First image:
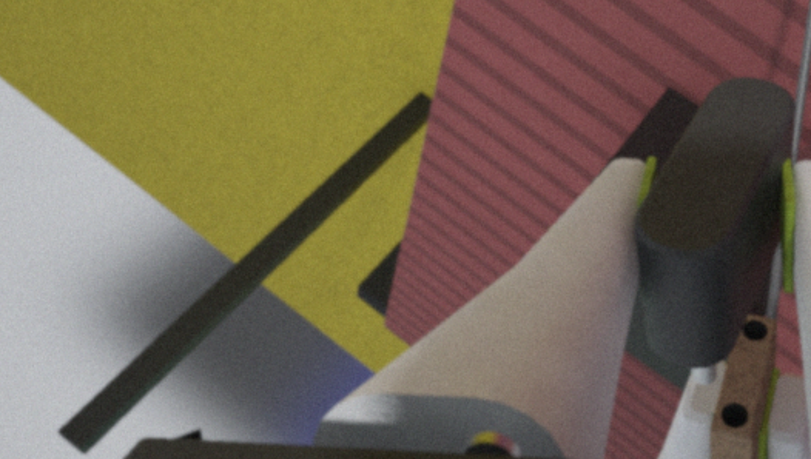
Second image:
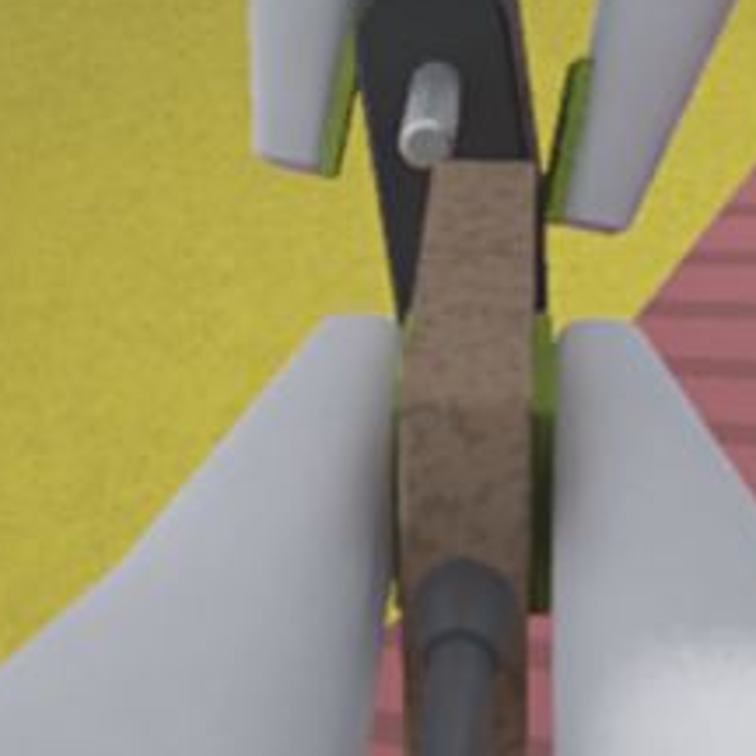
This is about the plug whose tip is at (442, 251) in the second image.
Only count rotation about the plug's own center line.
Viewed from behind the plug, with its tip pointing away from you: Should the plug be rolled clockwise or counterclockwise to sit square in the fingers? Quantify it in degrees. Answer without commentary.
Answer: counterclockwise, 19°
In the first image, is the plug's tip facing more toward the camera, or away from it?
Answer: away
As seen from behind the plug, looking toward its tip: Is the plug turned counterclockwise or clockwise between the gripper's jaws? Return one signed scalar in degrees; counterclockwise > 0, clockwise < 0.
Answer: -19
